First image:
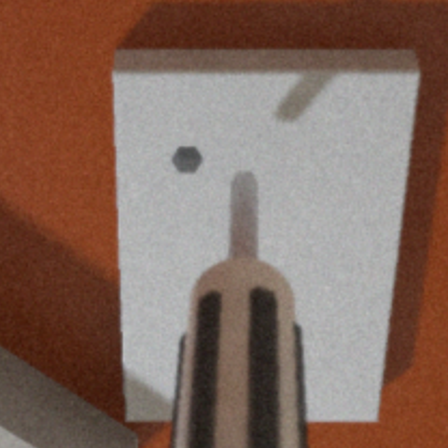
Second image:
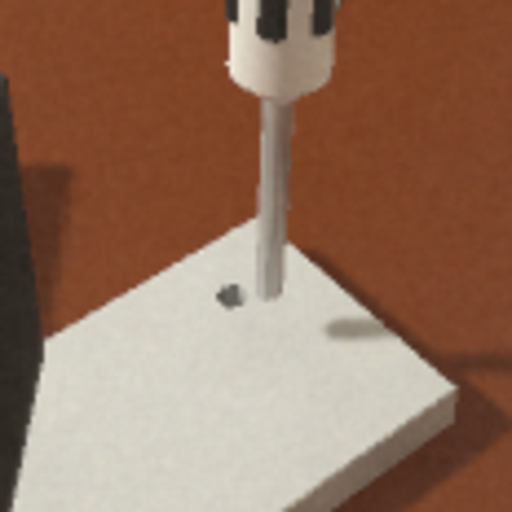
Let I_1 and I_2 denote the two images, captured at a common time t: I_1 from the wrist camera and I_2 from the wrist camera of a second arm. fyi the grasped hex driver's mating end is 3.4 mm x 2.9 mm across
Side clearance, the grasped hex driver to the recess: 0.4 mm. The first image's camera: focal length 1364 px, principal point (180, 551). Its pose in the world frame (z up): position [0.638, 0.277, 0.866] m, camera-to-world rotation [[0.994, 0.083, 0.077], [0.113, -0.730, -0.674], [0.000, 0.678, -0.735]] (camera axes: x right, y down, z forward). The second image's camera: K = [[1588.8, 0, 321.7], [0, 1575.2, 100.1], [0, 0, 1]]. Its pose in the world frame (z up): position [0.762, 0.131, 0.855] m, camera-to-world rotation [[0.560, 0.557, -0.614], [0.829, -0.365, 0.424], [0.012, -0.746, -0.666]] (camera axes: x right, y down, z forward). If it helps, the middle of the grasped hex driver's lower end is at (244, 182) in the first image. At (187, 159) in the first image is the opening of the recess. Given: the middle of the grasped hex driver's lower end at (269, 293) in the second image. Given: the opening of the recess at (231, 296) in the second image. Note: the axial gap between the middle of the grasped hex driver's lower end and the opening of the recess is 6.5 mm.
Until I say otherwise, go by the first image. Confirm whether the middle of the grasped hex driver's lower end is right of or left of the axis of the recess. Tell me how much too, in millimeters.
Right, 7.0 mm
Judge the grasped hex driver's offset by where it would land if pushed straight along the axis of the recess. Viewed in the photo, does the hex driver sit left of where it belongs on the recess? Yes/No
No
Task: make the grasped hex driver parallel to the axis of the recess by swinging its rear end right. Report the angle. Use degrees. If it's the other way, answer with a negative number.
+2
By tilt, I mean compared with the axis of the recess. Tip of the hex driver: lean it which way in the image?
Left
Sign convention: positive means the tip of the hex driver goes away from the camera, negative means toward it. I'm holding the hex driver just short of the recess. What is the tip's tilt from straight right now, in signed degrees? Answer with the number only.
6
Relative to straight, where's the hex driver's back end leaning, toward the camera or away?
It's leaning toward the camera.
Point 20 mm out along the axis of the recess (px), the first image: (187, 240)
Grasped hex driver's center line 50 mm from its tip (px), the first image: (240, 388)
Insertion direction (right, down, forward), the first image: [0.00, -0.68, 0.73]
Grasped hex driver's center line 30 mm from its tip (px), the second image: (278, 91)
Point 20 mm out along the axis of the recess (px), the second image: (227, 182)
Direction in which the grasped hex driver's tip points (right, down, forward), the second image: [-0.06, 0.81, 0.59]
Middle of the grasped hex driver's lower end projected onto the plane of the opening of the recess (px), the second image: (269, 328)
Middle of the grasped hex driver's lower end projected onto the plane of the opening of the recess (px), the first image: (242, 157)
